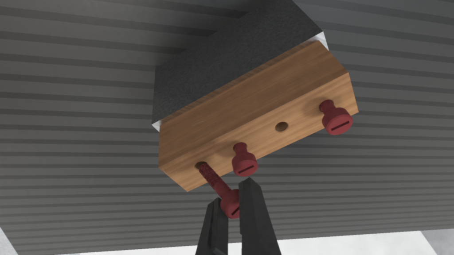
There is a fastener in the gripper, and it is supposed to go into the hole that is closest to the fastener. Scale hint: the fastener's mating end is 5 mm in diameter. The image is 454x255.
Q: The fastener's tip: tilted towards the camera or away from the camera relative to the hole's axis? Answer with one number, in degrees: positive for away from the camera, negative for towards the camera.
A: 16

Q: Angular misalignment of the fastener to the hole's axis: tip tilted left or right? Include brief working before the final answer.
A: Tip at (203, 168)
20 mm back along its center line: (227, 194)
If it were straight, that would be at (209, 210)
The difference has a component of 19.5 px right
At about 2.75 px/mm, that's 19.5 / 2.75 = 7.1 mm
Its rear end leans asin(7.1 / 20) = 21° that way, so its tip points left
=> left

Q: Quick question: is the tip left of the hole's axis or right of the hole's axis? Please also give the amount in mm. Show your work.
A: Tip at (203, 168), hole at (201, 166)
Gap along the axis ≈ 1.1 mm
Pushed straight in, it lands at (203, 166)
Its miss has a component of 2.3 px right
Scale that way ≈ 2.38 px/mm
Offset = 2.3 / 2.38 = 1.0 mm
=> right, 1.0 mm
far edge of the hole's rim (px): (201, 170)
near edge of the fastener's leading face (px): (202, 163)
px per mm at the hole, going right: 2.4
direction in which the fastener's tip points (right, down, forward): [-0.48, -0.36, 0.80]
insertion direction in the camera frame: [-0.15, -0.66, 0.74]
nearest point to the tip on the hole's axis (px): (201, 168)
